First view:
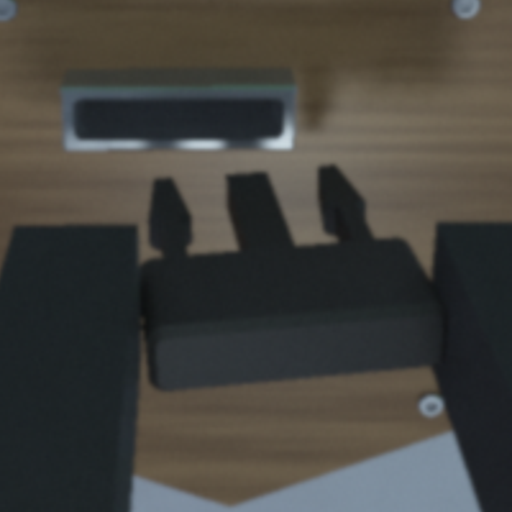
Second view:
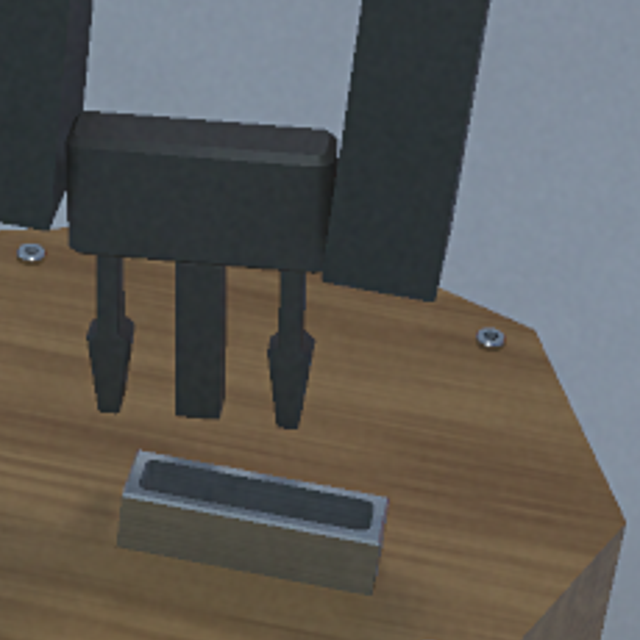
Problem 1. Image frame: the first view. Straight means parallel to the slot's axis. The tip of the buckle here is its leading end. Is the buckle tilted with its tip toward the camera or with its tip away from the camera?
It's tilted 1.8° with its tip toward the camera.

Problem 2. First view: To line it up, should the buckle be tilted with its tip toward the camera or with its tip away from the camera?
Tilt it 1.8° with its tip away from the camera.

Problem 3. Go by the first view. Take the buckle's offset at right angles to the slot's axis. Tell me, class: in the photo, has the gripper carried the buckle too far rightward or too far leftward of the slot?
It has carried it too far rightward.

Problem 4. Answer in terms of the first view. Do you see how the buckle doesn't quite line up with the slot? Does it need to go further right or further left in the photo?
It needs to go further left.

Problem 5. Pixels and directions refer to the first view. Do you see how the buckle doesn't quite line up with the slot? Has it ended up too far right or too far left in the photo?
It's ended up too far right.

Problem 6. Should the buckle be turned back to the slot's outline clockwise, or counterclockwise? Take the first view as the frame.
clockwise

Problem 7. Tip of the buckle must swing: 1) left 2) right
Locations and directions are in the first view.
2

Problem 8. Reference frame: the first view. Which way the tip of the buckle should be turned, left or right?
It should be turned to the right.

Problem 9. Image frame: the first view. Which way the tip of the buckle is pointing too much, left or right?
It points too much to the left.

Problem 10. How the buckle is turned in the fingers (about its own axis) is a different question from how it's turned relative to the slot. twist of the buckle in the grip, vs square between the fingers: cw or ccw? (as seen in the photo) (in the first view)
ccw

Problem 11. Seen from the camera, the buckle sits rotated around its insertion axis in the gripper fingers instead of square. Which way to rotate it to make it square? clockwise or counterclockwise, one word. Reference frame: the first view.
clockwise

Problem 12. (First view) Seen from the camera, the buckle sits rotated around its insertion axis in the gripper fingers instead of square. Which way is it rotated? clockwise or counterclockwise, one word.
counterclockwise

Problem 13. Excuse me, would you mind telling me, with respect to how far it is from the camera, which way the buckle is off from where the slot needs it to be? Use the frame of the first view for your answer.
Too far from the camera

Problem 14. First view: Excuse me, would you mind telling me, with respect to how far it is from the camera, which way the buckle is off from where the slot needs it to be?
Too far from the camera

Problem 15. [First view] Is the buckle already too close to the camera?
No
